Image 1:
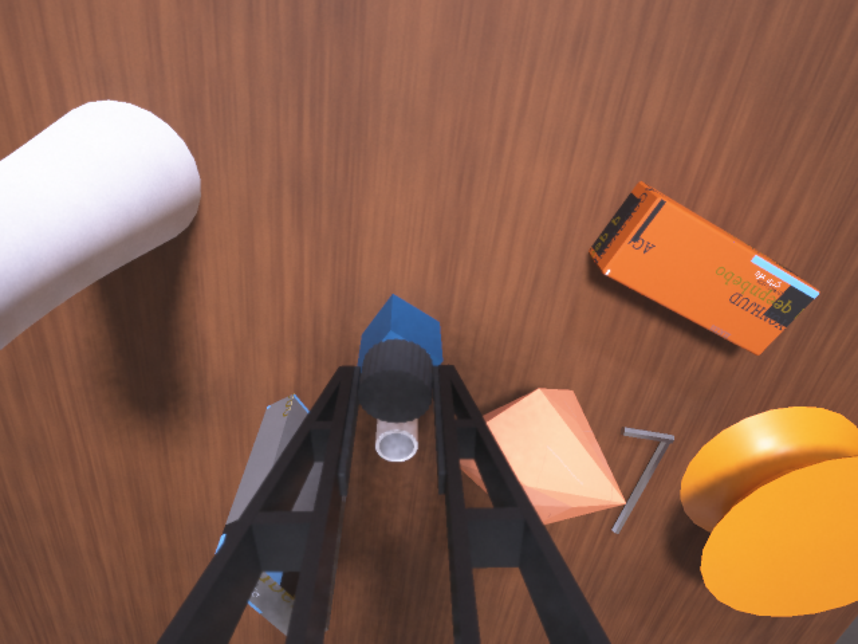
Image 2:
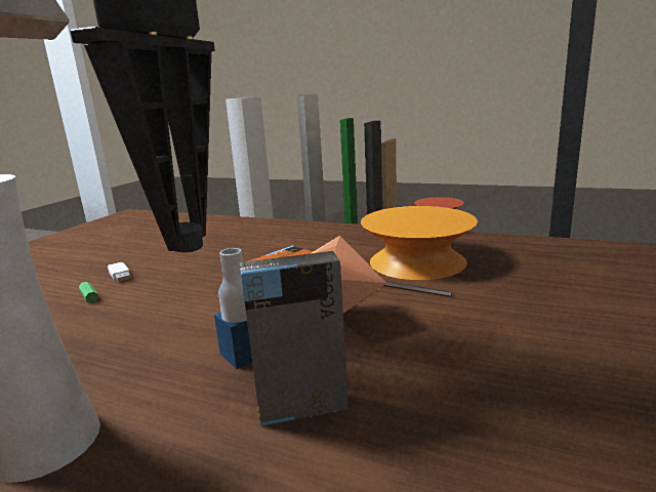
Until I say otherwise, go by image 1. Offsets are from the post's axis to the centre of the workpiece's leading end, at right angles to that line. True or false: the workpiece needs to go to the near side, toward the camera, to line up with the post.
False
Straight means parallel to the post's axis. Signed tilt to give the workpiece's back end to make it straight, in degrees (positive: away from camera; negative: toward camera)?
-7.6°
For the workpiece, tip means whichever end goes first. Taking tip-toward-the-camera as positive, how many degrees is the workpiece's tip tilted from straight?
7.6 degrees
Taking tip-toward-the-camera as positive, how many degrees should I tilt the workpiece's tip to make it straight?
-7.6 degrees
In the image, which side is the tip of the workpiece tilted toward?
Right
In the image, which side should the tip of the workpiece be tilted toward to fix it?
Left
